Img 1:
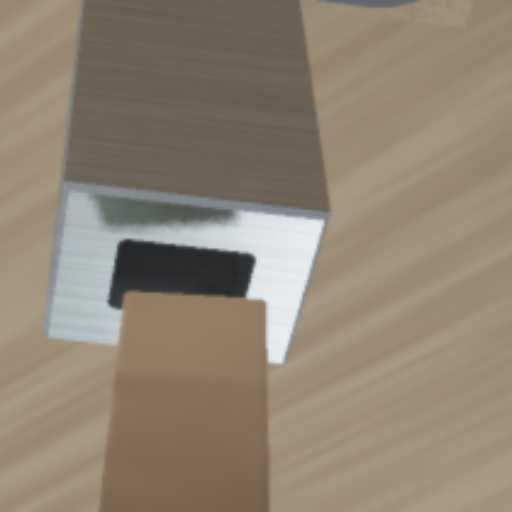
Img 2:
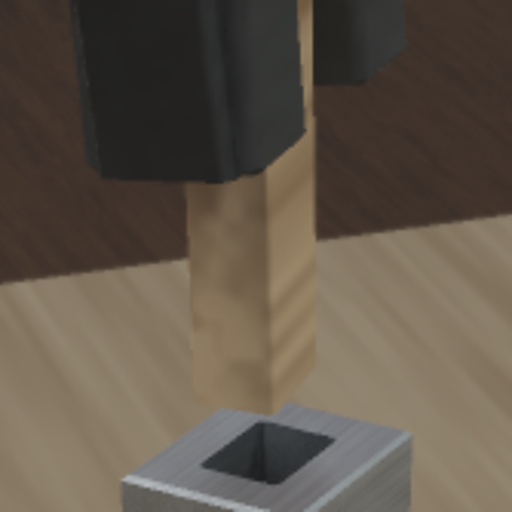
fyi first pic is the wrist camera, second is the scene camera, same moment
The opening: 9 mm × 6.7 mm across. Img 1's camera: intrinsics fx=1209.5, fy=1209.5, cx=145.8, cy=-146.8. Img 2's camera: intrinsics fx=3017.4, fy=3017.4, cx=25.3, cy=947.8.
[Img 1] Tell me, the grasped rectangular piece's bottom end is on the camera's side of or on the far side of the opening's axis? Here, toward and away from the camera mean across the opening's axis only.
camera's side

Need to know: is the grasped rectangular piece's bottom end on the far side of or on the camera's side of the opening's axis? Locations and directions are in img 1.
camera's side

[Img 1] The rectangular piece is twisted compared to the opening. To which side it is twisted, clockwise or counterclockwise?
Counterclockwise

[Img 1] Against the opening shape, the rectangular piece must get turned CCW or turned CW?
CW

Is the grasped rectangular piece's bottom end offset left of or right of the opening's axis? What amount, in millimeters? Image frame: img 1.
1 mm right

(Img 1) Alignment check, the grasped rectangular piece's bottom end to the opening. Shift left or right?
left

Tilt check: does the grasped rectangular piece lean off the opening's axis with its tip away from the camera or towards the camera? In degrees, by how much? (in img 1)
1° away

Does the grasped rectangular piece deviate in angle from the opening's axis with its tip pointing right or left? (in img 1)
right
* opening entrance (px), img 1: (180, 281)
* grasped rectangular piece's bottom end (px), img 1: (194, 330)
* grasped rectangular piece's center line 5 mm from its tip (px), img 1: (190, 402)
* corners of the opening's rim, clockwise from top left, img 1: (118, 237), (258, 253), (239, 323), (106, 308)
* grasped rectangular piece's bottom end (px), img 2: (256, 383)
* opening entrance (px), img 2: (268, 452)
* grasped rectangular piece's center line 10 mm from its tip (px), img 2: (252, 254)
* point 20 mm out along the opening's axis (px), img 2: (270, 188)
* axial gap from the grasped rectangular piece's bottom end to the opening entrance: 5 mm
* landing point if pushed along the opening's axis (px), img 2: (255, 445)
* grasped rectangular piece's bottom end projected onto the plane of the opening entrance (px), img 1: (193, 267)

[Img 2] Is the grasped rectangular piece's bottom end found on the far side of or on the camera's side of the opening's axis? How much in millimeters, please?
1 mm to the far side
